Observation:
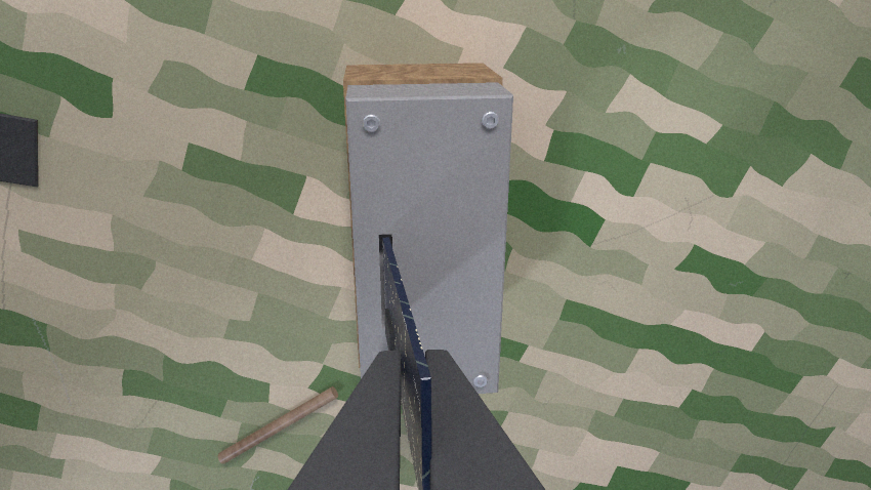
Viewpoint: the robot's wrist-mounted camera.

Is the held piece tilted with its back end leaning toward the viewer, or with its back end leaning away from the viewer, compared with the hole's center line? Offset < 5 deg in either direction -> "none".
none
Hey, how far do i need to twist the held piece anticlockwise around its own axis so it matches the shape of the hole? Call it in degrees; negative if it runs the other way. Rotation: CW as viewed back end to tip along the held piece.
0.0
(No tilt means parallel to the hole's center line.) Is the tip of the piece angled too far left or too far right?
Too far left
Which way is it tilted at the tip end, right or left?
left
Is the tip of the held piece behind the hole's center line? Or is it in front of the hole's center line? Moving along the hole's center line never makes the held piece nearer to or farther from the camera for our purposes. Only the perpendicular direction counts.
in front
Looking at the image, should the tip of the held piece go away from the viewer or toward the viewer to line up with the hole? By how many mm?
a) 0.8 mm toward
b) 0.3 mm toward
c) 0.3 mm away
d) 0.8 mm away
d
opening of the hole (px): (386, 282)
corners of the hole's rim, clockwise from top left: (378, 234), (392, 234), (394, 326), (382, 327)
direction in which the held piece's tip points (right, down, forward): [-0.18, -0.29, 0.94]
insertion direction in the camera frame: [-0.11, -0.36, 0.93]
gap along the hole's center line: 2.5 mm
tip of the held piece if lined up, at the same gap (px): (387, 287)
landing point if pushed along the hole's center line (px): (387, 279)
